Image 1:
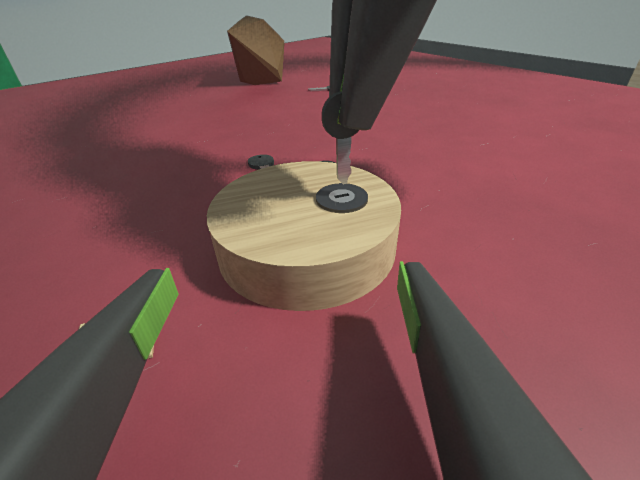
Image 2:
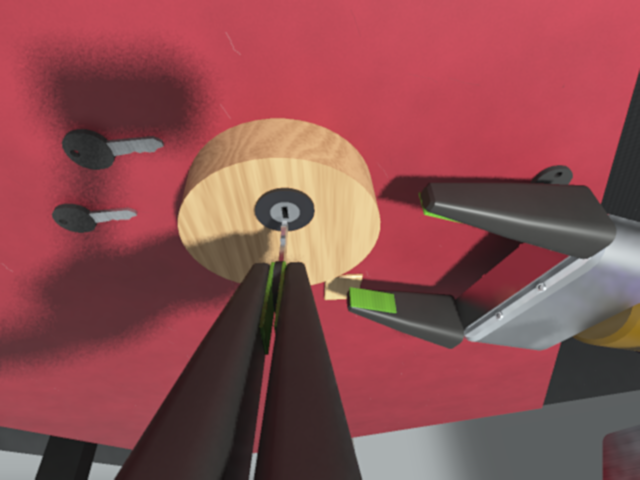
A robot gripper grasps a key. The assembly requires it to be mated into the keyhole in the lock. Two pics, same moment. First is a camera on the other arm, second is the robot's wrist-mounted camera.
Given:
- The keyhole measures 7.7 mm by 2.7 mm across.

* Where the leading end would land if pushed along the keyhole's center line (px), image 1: [344, 195]
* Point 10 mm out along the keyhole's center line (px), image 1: [342, 178]
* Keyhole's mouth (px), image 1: [341, 195]
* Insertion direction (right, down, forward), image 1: [0.02, 0.79, 0.62]
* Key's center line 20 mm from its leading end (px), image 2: [282, 260]
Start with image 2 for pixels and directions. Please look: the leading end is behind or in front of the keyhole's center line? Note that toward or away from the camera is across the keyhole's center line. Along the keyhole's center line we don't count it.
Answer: In front
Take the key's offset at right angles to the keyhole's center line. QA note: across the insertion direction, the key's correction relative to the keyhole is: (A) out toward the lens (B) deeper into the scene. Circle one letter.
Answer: B
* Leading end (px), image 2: [285, 222]
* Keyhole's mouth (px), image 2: [285, 212]
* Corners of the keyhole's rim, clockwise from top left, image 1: [333, 195], [347, 193], [349, 195], [335, 198]
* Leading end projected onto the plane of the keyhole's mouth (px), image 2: [285, 210]
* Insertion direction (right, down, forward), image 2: [-0.07, -0.78, 0.62]
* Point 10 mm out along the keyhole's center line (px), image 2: [285, 229]
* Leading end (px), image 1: [344, 183]
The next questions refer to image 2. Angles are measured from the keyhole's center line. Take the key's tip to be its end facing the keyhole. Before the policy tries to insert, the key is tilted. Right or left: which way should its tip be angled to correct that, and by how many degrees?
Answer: Left, 3 degrees
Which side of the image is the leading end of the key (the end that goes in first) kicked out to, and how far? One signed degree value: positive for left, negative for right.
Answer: -3°
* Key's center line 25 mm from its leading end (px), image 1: [343, 133]
